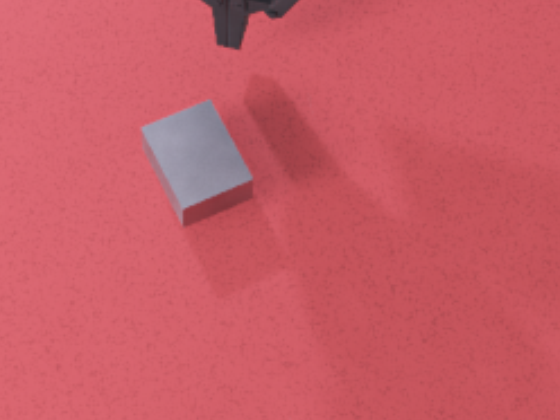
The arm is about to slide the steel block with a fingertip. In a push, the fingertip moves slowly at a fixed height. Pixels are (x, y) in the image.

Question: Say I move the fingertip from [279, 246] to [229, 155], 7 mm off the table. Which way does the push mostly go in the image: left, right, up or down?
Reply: up

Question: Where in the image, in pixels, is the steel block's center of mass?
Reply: [196, 163]

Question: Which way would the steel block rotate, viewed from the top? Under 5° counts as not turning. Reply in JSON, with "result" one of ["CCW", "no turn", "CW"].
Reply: {"result": "CCW"}
